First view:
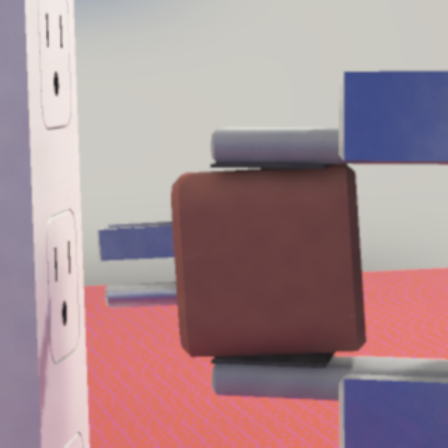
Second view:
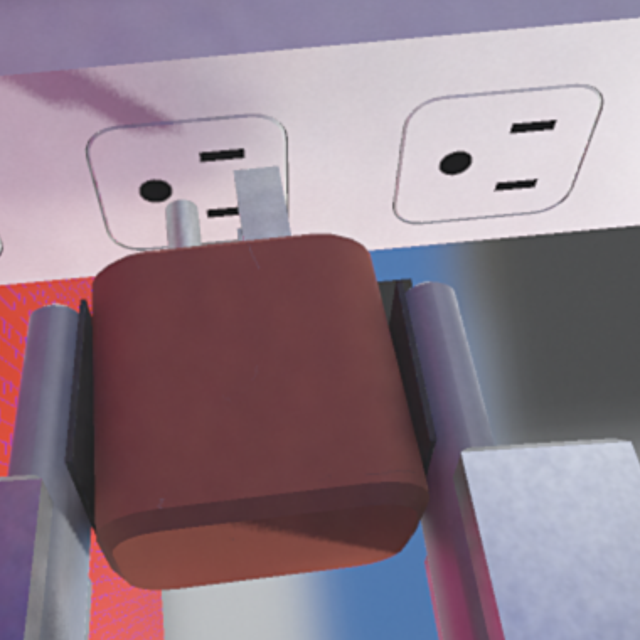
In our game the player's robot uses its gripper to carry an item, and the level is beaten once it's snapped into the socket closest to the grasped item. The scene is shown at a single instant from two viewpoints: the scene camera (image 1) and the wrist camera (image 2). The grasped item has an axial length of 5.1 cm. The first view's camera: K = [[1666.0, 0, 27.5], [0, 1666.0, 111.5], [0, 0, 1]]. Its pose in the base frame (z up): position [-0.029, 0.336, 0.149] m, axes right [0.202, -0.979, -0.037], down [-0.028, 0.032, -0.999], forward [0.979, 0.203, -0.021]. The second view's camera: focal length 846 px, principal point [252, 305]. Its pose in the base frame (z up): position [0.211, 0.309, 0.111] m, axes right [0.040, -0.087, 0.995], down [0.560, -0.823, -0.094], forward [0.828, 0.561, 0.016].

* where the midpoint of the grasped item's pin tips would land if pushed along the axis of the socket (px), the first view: [55, 267]
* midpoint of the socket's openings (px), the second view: [192, 187]
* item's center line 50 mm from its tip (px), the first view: [355, 255]
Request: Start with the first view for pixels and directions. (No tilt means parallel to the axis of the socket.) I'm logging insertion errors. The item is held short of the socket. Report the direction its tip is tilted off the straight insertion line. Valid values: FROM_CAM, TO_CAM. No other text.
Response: TO_CAM
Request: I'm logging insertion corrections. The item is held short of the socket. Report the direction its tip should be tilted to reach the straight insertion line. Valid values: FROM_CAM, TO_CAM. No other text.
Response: FROM_CAM
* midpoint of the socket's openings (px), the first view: [63, 285]
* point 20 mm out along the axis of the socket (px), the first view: [158, 284]
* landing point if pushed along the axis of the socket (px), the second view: [217, 154]
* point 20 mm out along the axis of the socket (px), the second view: [198, 287]
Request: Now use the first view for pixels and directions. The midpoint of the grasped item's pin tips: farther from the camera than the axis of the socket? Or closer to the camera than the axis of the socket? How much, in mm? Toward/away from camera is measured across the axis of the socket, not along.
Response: closer, 7.1 mm
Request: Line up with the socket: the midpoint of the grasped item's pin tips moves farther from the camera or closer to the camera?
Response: farther
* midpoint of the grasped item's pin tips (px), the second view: [221, 203]
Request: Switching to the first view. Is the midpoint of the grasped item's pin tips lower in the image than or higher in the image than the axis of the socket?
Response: higher
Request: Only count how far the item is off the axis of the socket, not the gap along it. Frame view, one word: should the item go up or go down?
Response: down
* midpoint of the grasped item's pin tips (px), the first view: [104, 267]
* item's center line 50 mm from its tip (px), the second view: [265, 541]
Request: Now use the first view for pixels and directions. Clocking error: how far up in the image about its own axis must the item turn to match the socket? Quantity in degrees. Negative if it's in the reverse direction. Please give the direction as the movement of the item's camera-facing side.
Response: -1
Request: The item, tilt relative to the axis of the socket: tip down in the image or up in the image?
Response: down
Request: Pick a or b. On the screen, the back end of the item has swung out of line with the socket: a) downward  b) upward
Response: b
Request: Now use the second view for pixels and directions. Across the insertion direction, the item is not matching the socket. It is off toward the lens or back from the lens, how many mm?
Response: Toward the lens, 6.8 mm.
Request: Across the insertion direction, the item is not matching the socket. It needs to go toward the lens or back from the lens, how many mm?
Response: Back from the lens, 6.8 mm.
